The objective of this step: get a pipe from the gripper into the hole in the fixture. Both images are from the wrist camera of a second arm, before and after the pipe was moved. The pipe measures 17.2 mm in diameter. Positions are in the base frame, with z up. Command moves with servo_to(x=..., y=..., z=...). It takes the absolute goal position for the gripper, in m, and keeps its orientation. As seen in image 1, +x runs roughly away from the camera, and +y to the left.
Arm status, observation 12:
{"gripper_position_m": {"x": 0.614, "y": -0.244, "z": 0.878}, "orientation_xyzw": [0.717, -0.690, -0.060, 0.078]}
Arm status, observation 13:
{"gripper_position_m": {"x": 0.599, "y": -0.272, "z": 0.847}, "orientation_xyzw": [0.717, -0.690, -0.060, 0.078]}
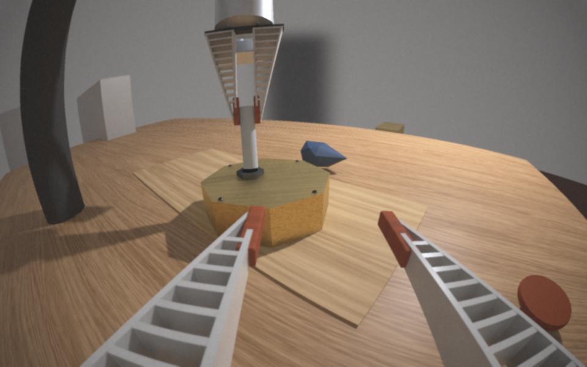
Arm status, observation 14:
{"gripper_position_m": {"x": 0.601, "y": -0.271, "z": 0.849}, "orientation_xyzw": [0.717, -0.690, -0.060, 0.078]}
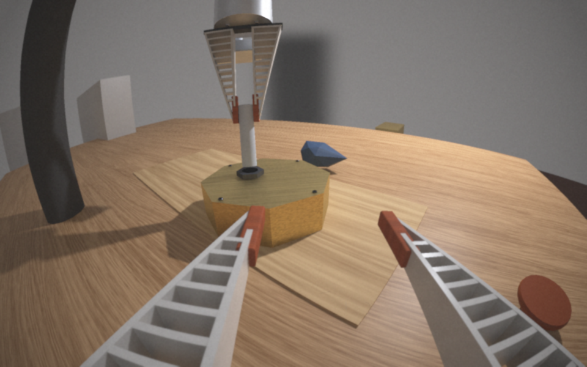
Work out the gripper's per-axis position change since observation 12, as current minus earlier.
{"x": -0.013, "y": -0.027, "z": -0.029}

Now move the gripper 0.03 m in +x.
servo_to(x=0.631, y=-0.271, z=0.849)
